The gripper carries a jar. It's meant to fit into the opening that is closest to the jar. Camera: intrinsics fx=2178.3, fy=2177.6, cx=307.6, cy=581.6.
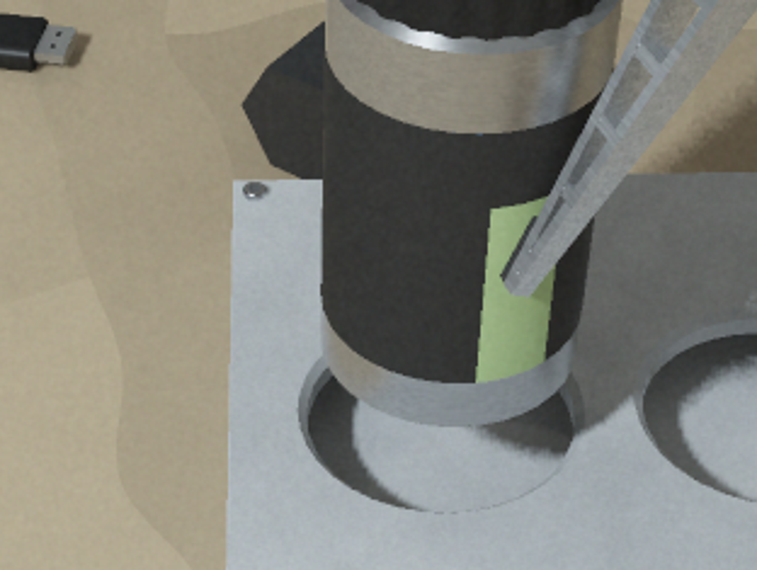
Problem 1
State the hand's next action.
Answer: Move the jar 1.8 mm away from the camera. Then slide it straight in.
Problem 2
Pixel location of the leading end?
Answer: [447, 344]
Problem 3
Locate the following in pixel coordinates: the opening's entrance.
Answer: [440, 408]
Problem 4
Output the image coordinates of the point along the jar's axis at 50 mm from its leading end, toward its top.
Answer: [461, 158]
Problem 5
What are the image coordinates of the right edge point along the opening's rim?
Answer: [575, 413]
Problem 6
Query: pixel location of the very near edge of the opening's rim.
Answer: [436, 505]
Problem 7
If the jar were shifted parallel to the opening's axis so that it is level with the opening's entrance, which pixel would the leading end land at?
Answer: [444, 414]
